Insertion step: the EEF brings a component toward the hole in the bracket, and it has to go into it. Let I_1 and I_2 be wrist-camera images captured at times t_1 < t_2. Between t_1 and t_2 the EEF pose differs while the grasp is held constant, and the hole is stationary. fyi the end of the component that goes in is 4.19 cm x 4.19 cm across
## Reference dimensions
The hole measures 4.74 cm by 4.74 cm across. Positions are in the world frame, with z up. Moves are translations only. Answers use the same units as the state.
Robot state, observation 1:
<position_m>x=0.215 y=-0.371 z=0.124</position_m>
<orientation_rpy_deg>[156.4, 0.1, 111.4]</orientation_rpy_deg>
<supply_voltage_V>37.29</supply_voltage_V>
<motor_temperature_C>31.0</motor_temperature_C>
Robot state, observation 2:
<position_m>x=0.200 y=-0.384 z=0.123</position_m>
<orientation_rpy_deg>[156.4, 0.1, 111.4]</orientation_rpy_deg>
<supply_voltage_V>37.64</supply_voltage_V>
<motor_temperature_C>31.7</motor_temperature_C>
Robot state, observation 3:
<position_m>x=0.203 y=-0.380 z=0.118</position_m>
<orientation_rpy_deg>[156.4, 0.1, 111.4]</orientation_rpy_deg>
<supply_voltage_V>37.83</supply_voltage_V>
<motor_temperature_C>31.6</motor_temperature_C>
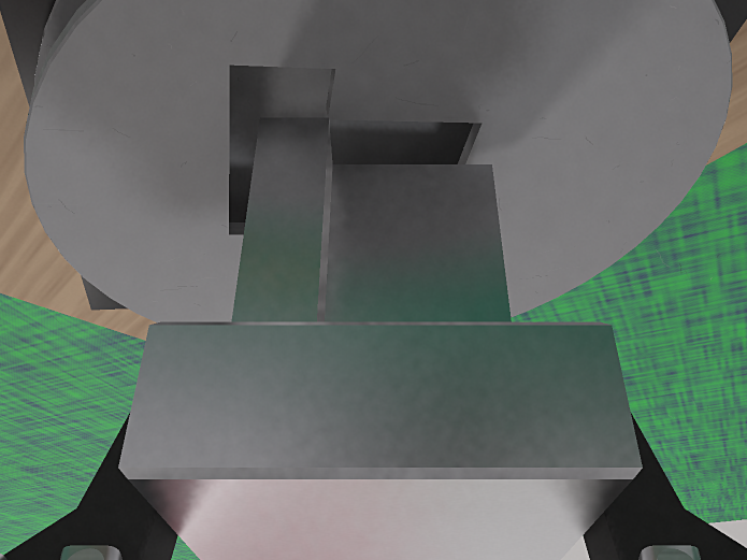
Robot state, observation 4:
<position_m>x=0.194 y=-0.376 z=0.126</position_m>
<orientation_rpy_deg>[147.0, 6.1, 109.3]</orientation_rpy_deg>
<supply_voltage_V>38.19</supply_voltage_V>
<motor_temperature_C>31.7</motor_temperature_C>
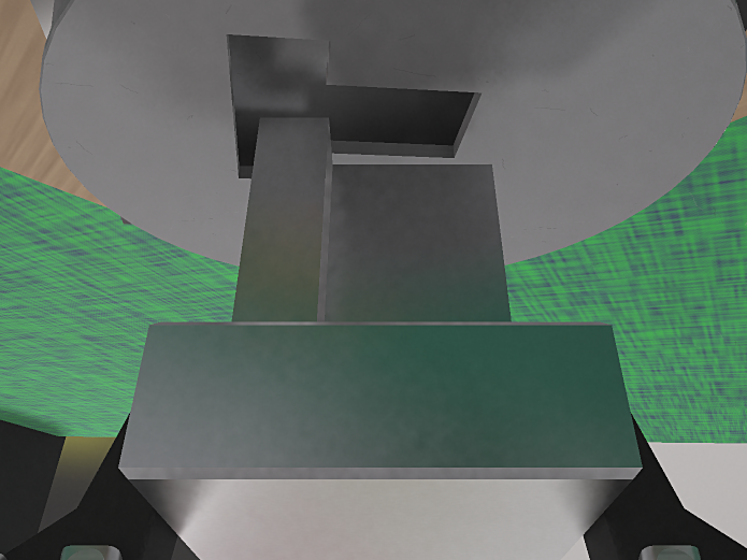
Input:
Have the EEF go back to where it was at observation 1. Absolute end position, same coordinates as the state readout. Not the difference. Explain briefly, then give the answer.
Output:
Now at x=0.194 y=-0.376 z=0.126
Move by x=0.021 y=0.005 z=-0.002
x: 0.194 + 0.021 = 0.215
y: -0.376 + 0.005 = -0.371
z: 0.126 - 0.002 = 0.124
Final answer: x=0.215 y=-0.371 z=0.124

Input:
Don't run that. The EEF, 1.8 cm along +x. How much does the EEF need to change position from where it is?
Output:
x=0.018 y=0.000 z=0.000

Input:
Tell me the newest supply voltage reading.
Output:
38.19 V
